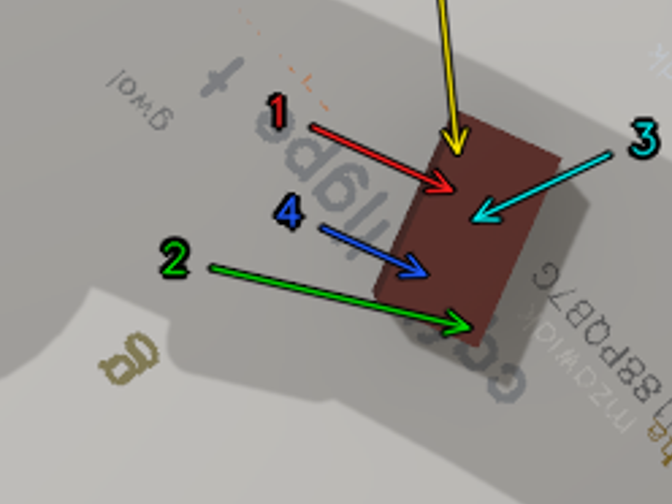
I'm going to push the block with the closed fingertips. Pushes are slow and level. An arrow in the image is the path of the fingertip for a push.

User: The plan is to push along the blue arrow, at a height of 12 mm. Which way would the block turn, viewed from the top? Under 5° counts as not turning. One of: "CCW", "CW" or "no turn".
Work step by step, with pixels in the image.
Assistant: The push goes from (322, 227) to (424, 274).
In the image, it goes mostly right.
The center of mass is at (465, 225).
The push's line passes below the center of mass.
Pushing right, below the center of mass, turns it counterclockwise.
Answer: CCW
